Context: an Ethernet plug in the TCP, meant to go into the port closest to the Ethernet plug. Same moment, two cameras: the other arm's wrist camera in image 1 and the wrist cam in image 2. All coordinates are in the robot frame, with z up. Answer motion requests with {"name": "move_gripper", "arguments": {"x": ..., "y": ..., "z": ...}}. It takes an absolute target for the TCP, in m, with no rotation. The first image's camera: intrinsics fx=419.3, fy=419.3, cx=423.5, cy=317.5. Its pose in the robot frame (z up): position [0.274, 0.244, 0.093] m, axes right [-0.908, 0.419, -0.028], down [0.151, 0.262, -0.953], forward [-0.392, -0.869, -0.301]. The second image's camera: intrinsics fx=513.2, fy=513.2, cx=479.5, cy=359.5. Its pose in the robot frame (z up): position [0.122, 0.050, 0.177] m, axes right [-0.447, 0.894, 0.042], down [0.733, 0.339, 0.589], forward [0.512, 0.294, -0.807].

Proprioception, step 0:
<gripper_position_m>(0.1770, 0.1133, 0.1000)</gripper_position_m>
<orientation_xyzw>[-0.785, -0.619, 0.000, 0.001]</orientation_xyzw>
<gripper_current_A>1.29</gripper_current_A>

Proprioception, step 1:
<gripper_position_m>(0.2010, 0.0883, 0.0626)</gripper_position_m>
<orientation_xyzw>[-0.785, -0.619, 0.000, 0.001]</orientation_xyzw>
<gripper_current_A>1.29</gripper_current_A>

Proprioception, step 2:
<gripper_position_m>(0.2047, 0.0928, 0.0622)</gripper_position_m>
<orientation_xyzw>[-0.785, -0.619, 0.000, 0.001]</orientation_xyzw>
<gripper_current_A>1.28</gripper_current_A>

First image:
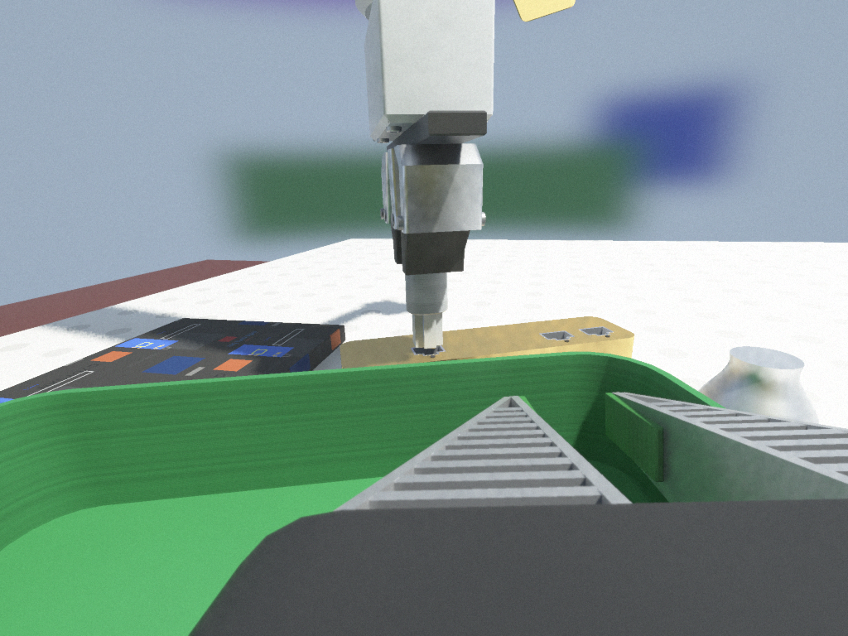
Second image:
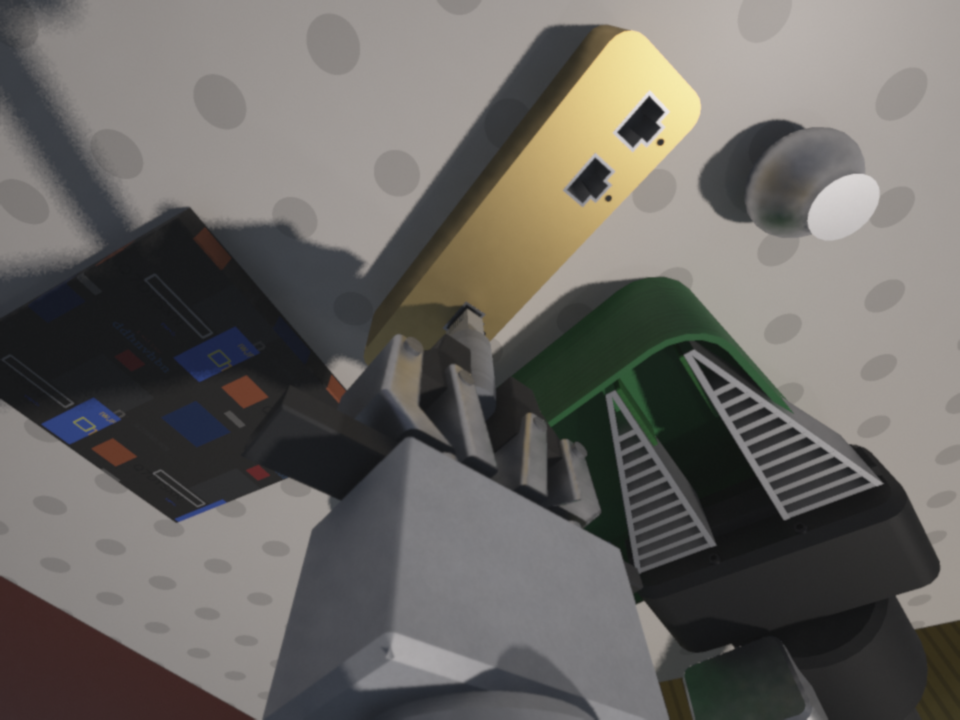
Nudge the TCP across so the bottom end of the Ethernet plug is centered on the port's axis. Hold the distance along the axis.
{"name": "move_gripper", "arguments": {"x": 0.2047, "y": 0.0928, "z": 0.0622}}

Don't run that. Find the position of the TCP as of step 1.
(0.2010, 0.0883, 0.0626)

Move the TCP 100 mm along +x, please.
{"name": "move_gripper", "arguments": {"x": 0.3047, "y": 0.0928, "z": 0.0622}}
